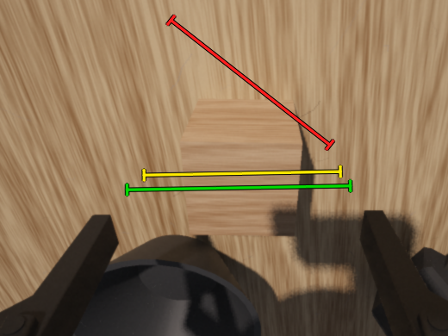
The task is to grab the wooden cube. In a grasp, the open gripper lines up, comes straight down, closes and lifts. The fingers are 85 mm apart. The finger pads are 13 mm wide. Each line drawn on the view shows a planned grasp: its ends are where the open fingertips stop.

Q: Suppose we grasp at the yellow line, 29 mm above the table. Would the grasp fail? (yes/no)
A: no
